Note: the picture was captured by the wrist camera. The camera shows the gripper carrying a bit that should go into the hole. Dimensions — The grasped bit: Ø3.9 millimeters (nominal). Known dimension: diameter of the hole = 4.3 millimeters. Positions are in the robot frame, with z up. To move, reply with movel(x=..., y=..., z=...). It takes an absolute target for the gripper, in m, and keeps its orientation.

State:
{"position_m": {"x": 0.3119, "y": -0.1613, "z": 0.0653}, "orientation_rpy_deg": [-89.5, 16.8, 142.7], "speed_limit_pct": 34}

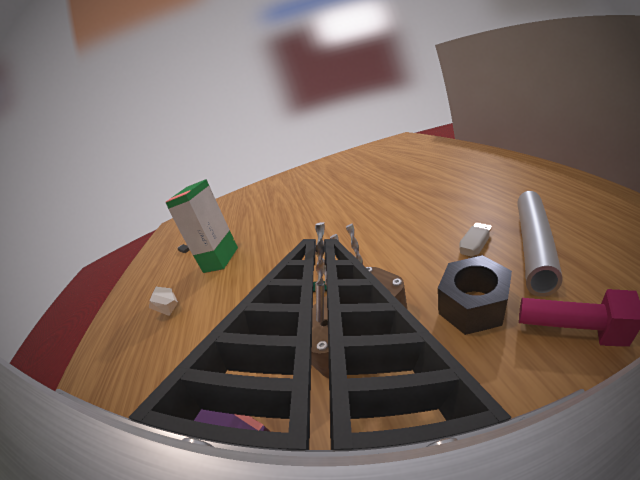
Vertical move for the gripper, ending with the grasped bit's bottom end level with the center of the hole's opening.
movel(x=0.3119, y=-0.1613, z=0.0629)
